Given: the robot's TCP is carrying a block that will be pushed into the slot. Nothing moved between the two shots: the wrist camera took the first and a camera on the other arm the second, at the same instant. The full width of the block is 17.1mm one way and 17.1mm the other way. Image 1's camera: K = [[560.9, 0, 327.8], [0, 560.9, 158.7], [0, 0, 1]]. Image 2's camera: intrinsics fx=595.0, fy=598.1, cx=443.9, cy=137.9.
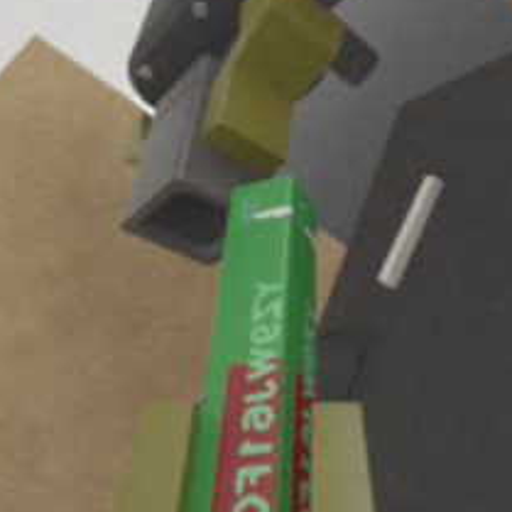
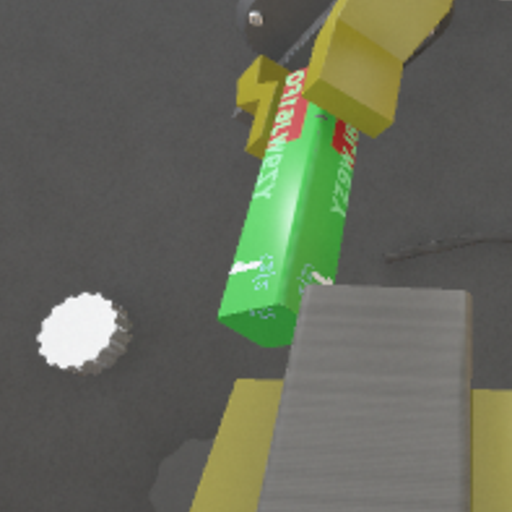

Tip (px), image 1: x=275, y=201
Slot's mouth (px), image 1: x=194, y=226
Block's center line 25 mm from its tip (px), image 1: x=268, y=290
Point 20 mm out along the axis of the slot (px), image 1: x=181, y=292
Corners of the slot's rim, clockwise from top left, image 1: x=142, y=227, x=182, y=193, x=246, y=225, x=205, y=254
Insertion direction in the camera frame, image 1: [0.00, -0.74, 0.67]
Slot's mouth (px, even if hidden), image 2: x=391, y=324
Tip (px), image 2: x=272, y=327
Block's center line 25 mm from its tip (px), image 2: x=295, y=226
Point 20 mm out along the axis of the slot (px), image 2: x=400, y=236
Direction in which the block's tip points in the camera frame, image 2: [-0.03, 0.75, -0.66]
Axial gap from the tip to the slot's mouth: 1.8 mm
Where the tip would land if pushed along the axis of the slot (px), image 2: x=270, y=336
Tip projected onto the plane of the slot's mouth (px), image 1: x=276, y=196
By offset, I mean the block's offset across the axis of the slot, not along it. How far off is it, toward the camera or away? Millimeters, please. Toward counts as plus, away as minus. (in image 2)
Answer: -13.0 mm
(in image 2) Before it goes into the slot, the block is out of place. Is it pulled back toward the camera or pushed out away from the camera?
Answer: Pushed out
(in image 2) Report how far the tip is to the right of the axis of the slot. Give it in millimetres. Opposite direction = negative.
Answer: -23.4
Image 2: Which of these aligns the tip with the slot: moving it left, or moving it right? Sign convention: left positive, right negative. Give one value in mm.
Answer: -23.4
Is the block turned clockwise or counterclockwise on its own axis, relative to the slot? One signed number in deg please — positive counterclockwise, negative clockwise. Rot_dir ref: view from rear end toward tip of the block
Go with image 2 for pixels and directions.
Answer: -27
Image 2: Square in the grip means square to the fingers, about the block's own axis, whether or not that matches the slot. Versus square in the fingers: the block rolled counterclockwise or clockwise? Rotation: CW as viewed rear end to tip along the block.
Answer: Counterclockwise
